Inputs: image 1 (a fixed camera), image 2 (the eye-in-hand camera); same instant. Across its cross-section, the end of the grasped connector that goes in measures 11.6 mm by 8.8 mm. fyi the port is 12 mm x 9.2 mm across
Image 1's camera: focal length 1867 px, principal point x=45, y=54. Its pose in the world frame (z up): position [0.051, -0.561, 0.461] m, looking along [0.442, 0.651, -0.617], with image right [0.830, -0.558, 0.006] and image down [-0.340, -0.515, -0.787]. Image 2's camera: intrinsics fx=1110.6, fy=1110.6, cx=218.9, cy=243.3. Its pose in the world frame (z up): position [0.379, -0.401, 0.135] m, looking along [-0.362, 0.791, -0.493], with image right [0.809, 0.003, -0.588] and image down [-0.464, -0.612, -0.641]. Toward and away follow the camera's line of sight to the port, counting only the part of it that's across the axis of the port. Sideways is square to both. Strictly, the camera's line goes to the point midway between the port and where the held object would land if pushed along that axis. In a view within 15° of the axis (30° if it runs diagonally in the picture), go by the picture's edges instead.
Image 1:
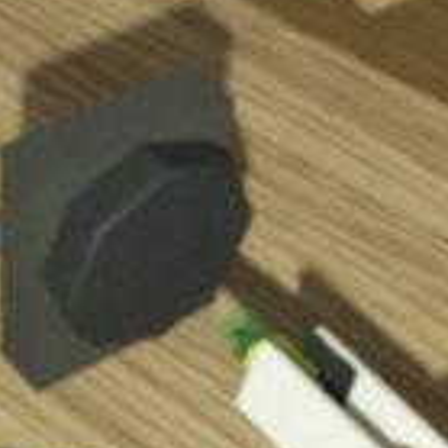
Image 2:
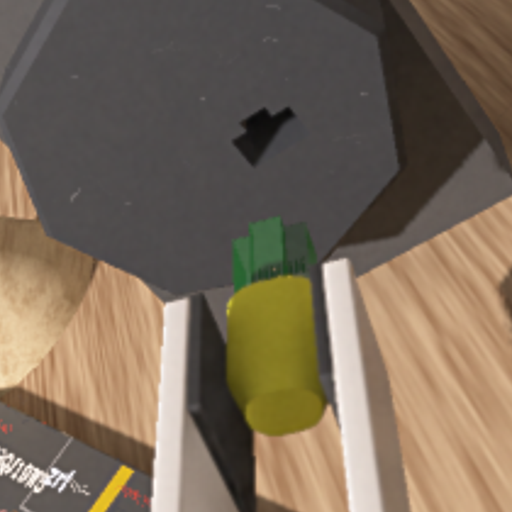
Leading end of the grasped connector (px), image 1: x=233, y=320
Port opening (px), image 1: x=190, y=261
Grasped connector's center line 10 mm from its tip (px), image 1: x=253, y=340
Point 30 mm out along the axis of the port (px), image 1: x=250, y=319
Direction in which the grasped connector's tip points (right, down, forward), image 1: [-0.56, -0.52, 0.65]
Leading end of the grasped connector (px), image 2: x=274, y=245
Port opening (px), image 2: x=270, y=137
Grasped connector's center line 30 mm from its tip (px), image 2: x=282, y=382
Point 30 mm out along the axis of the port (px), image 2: x=277, y=244
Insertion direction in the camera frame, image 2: [0.00, -0.61, 0.79]
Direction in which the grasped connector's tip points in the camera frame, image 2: [0.00, -0.61, 0.79]
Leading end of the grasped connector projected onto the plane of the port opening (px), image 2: x=269, y=157
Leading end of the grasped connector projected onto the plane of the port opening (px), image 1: x=183, y=272

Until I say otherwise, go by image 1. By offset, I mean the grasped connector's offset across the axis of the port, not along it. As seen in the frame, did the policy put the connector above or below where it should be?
Below

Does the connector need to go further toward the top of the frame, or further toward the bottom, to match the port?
Further toward the top

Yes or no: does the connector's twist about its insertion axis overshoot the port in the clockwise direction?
Yes

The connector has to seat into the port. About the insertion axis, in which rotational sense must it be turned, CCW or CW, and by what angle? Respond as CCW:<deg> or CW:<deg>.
CCW:18
